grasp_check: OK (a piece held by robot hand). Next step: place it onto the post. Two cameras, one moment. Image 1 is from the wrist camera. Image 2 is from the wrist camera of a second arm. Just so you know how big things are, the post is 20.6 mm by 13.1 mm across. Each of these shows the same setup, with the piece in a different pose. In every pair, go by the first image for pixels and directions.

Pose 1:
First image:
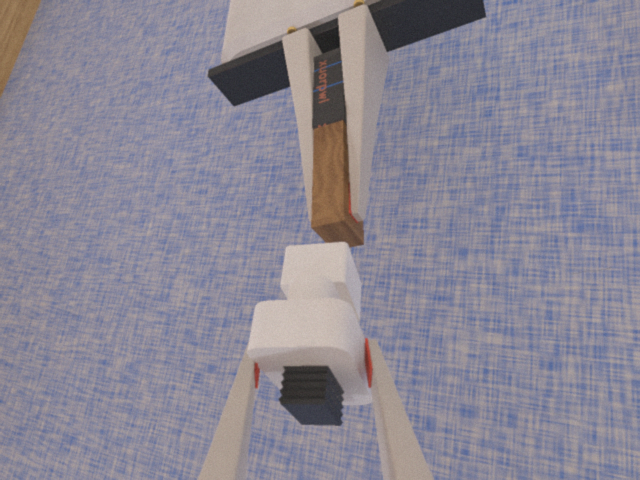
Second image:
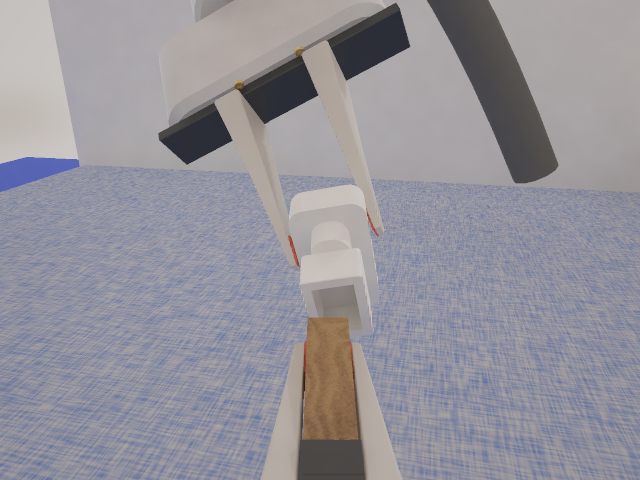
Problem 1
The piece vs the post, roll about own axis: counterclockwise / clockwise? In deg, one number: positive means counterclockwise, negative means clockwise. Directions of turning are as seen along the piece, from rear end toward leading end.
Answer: -11.2
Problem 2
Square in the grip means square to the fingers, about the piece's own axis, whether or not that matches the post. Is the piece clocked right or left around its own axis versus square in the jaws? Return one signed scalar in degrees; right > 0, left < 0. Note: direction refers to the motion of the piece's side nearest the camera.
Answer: -15.4
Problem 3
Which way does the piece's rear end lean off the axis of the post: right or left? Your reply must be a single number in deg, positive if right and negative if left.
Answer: -3.6
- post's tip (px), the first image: (338, 236)
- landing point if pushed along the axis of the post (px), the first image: (325, 234)

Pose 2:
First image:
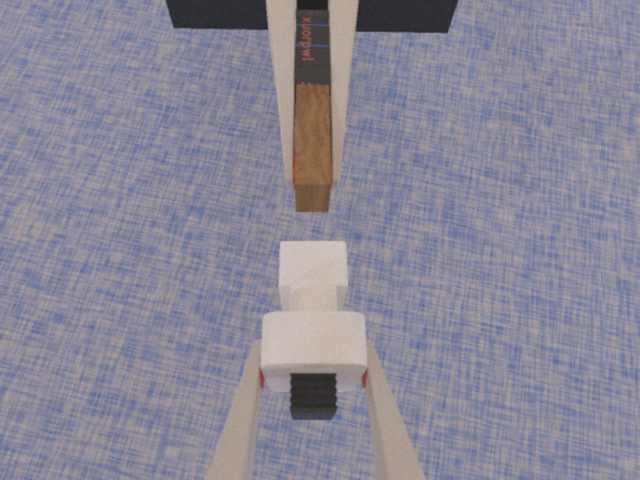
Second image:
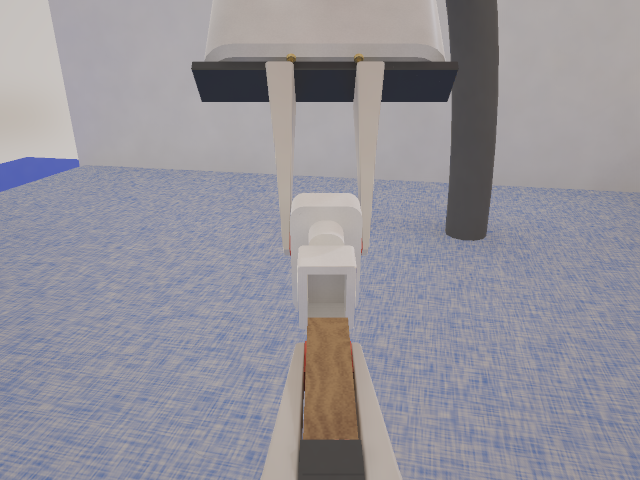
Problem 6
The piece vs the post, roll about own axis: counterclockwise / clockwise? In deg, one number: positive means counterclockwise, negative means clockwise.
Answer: 0.0
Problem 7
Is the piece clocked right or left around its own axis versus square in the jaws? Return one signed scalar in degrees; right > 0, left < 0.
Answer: 0.0
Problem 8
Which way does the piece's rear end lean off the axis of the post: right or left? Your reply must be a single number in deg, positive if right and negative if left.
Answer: 0.0
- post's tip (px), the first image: (312, 198)
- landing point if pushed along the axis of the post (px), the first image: (312, 198)

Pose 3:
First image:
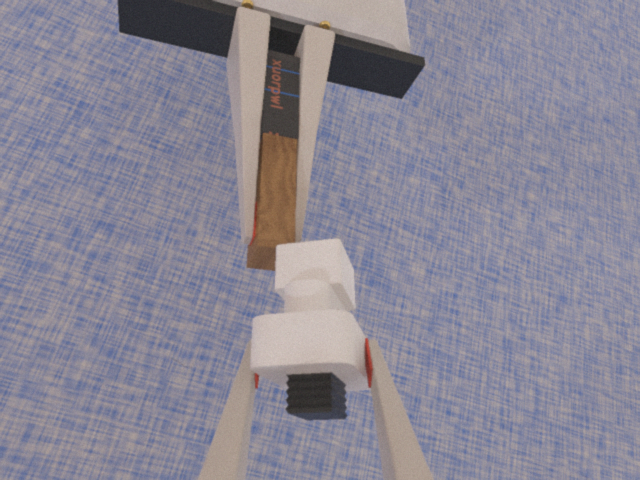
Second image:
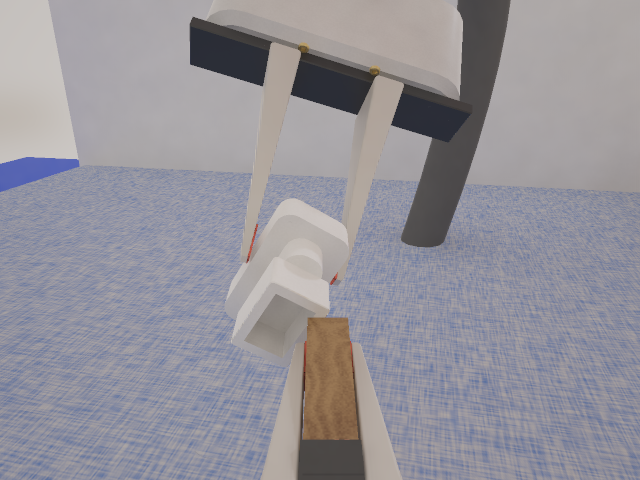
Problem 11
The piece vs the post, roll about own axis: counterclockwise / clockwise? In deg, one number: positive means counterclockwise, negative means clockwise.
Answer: 31.3
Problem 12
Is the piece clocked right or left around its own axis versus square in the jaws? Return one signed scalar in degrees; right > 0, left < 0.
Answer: -14.7
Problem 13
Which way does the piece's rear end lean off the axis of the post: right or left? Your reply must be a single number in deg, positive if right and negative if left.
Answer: 0.0
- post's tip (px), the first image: (269, 259)
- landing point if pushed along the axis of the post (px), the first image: (317, 258)

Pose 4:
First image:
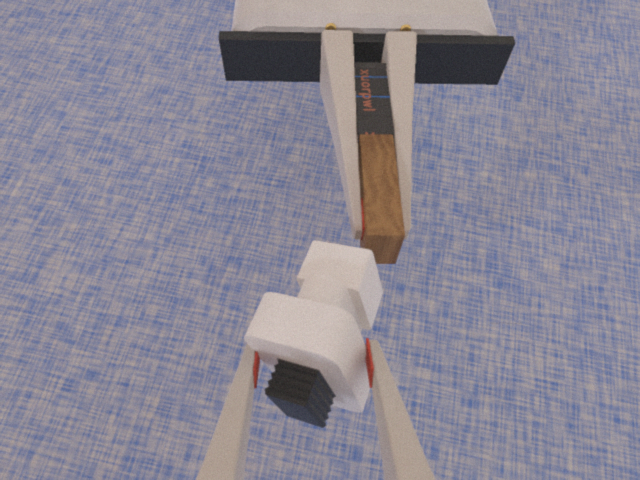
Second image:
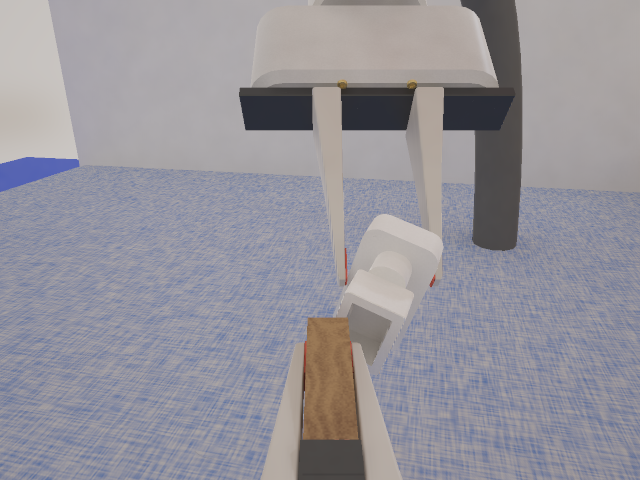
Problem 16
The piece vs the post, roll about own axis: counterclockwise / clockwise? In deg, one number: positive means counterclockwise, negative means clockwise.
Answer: 15.8
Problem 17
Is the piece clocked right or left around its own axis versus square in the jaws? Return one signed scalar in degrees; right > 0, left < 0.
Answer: -15.9
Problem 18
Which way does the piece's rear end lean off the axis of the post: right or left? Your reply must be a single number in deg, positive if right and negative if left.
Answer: -20.4
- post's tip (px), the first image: (382, 250)
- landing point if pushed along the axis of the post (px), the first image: (348, 253)

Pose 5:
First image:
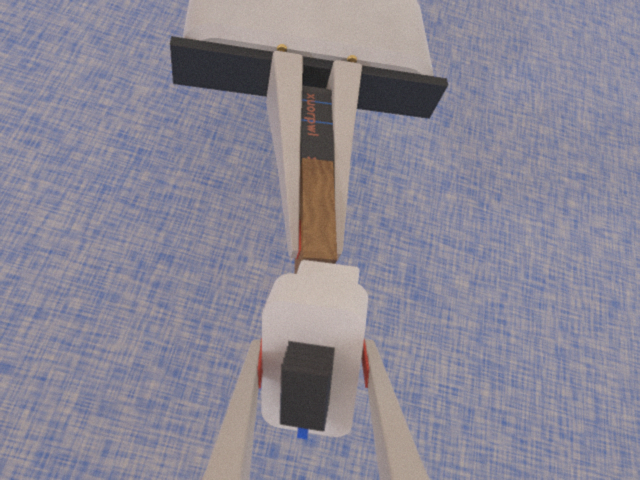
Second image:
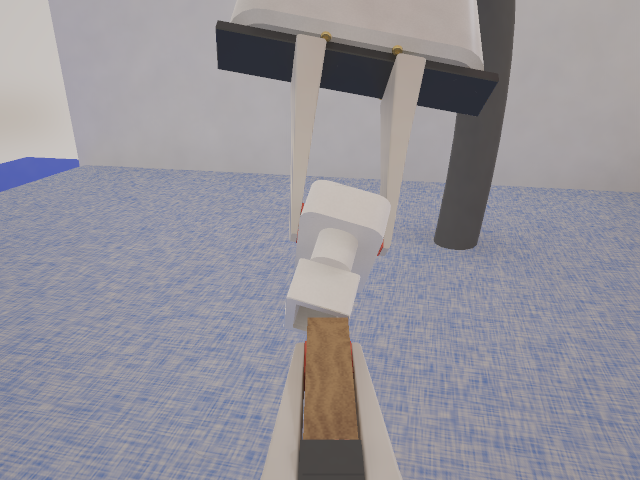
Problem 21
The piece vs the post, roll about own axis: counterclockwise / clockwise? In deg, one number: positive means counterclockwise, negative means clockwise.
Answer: 10.0
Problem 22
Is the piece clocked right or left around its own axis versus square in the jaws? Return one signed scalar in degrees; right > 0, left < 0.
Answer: 2.5
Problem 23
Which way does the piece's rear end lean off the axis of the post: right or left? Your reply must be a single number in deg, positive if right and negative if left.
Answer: -9.0
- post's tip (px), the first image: (315, 270)
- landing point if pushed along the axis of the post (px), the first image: (326, 271)

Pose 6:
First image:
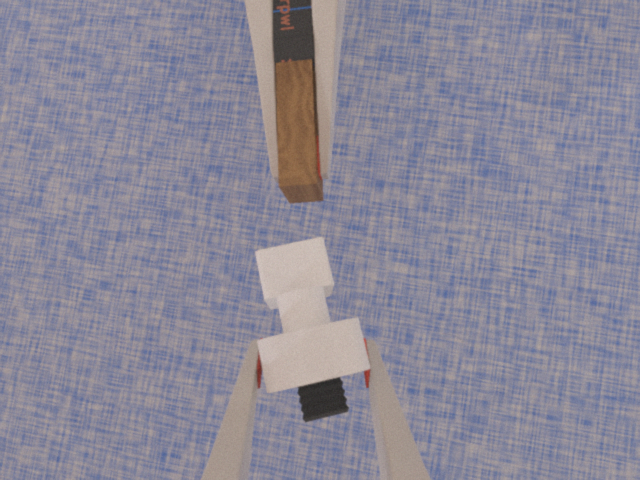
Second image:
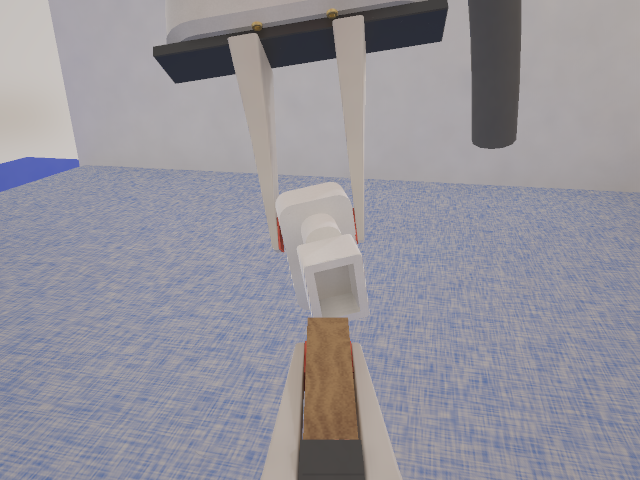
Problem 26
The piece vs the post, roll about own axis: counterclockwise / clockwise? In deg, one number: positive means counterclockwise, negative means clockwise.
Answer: -9.1
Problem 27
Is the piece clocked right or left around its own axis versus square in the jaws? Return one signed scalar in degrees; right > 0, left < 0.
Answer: 0.0
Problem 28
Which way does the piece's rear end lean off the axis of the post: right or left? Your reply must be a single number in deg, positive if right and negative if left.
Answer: 10.6
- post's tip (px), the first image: (302, 194)
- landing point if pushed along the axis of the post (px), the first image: (288, 191)
